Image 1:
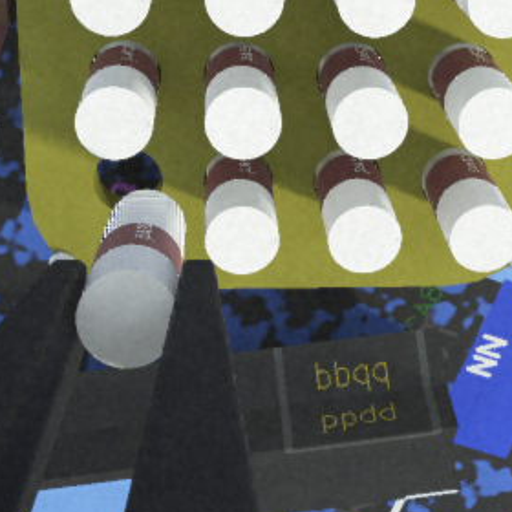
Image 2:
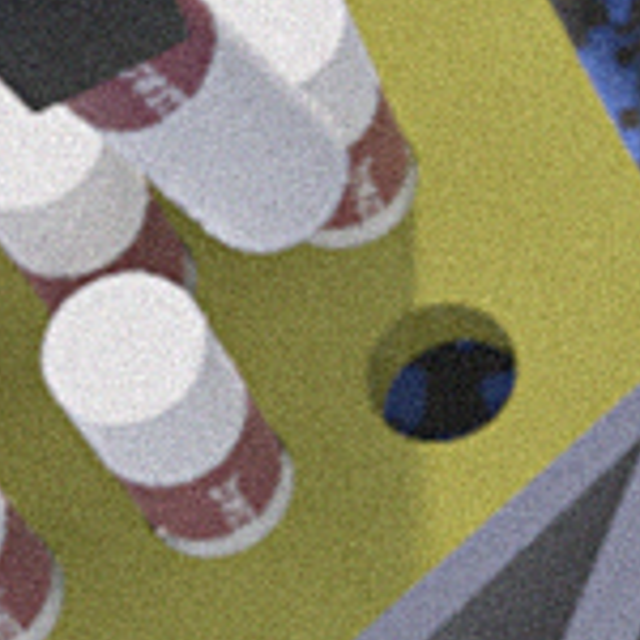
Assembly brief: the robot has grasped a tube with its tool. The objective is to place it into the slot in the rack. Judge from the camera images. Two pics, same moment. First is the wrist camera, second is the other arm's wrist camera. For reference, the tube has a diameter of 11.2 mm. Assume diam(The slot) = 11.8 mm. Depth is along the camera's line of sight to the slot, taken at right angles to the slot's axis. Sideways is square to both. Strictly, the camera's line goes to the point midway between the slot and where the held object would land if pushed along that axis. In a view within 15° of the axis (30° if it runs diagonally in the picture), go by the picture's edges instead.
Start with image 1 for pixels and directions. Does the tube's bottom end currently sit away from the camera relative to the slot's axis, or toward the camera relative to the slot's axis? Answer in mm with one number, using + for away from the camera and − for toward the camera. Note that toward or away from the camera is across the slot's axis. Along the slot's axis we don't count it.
-5
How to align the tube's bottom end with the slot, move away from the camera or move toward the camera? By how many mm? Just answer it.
Away, 5 mm
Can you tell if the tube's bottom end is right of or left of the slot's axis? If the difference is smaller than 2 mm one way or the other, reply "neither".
Right
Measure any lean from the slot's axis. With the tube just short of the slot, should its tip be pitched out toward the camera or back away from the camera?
Out toward the camera
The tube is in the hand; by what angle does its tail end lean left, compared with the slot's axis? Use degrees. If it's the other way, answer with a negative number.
+1
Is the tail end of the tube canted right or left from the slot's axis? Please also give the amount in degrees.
Left, 1°
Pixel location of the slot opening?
(127, 181)
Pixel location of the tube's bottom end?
(147, 225)
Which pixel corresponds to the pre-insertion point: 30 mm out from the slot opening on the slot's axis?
(114, 257)
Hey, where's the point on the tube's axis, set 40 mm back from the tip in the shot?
(130, 306)
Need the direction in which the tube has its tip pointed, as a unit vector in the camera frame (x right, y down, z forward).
[-0.08, -0.15, 0.99]
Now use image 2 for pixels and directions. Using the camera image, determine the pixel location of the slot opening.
(441, 372)
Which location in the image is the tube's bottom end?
(277, 179)
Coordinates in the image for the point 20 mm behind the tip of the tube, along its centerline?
(150, 65)
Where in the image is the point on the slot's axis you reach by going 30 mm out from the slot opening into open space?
(353, 195)
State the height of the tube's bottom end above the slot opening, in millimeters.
28 mm
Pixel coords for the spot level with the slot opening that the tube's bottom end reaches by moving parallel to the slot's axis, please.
(366, 347)
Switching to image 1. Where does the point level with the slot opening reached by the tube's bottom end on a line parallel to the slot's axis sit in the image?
(155, 157)
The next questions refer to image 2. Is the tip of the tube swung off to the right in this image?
Yes.
